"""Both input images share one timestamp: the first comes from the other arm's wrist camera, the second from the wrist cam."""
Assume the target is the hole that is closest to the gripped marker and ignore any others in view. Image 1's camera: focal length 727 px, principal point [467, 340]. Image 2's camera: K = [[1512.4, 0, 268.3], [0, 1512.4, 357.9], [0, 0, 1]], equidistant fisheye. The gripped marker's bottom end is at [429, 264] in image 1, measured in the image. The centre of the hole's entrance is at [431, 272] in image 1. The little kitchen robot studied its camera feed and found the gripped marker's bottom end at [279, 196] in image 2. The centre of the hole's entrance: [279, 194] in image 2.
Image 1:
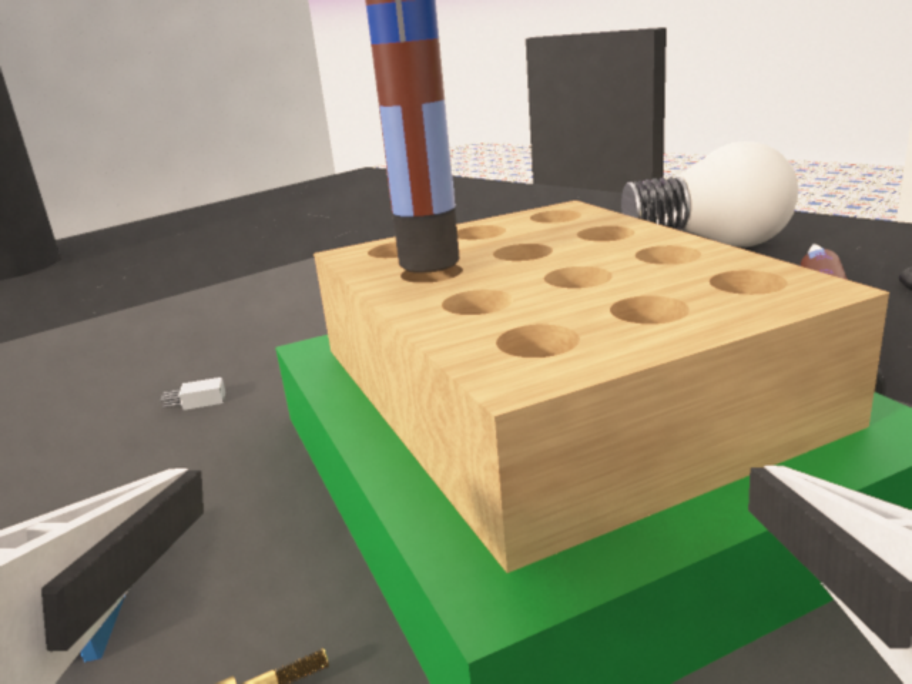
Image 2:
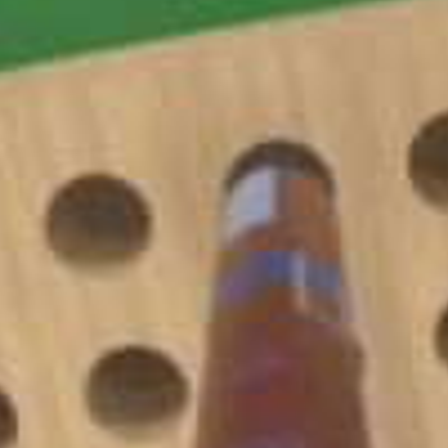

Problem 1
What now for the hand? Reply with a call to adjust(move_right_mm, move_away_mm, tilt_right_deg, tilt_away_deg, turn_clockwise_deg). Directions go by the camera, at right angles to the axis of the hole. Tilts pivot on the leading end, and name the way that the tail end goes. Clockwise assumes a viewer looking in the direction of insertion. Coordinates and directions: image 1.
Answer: adjust(0.2, 0.0, 0, 0, 0)
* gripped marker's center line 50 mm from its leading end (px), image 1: [406, 51]
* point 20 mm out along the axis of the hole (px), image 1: [422, 193]
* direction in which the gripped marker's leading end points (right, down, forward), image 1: [0.09, 0.92, 0.39]
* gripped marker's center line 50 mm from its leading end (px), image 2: [280, 313]
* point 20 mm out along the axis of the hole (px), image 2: [279, 233]
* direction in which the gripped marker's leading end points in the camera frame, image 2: [0.00, -0.36, 0.93]
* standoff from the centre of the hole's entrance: 2 mm
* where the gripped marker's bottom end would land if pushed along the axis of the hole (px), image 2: [279, 192]
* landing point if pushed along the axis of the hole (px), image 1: [430, 272]
